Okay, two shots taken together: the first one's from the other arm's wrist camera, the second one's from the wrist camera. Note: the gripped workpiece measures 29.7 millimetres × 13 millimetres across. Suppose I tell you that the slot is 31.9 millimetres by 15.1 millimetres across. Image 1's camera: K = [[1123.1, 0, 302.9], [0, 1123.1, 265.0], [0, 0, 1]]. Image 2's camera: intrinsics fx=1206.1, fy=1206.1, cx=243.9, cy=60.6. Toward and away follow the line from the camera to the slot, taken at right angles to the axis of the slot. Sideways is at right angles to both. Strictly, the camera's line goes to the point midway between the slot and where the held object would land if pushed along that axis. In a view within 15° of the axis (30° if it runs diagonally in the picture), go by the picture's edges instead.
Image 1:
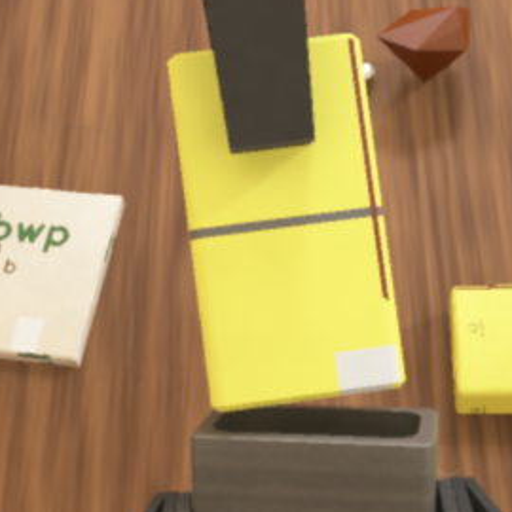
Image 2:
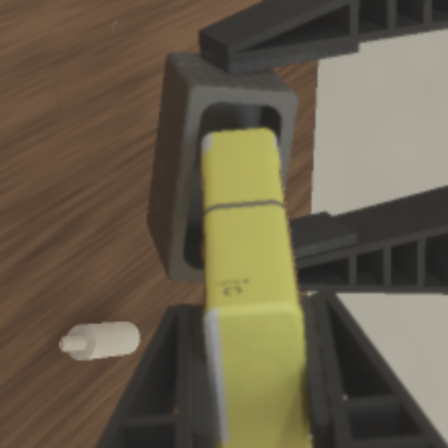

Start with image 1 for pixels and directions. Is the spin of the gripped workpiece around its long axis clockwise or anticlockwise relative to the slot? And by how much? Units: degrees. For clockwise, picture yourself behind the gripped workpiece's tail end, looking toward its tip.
anticlockwise, 13°
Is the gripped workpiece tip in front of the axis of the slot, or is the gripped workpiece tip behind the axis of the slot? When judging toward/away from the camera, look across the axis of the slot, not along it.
in front
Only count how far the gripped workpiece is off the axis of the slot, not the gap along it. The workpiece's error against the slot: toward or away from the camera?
Toward
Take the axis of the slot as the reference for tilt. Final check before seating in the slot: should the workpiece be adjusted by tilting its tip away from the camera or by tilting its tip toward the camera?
It should be adjusted by tilting its tip 11° away from the camera.
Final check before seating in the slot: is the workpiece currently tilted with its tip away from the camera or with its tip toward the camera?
It is tilted with its tip 11° toward the camera.
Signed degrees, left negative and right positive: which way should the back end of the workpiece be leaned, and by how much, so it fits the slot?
+7°
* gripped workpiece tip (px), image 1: (308, 397)
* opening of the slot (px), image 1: (318, 421)
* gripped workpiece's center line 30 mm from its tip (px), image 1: (283, 207)
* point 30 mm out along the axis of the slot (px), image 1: (317, 231)
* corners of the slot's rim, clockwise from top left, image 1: (229, 405), (422, 412), (417, 438), (208, 431)
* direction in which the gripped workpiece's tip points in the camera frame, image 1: [0.13, 0.99, -0.05]
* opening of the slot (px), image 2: (232, 188)
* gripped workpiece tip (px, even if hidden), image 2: (243, 204)
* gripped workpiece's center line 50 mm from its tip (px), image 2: (258, 379)
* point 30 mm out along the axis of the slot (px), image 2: (273, 255)
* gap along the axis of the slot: 4.2 mm
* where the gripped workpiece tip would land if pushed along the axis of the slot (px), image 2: (238, 195)
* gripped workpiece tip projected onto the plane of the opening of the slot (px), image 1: (308, 423)
